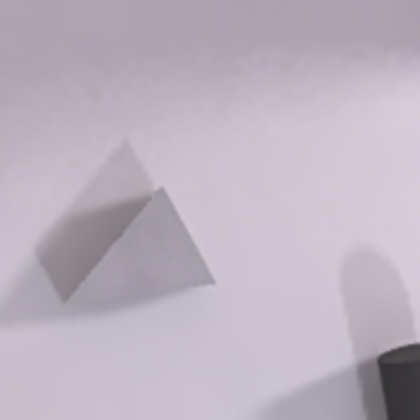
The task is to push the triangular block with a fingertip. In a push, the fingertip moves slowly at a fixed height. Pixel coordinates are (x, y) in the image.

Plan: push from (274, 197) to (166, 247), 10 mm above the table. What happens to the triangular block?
It slides along with almost no turn.
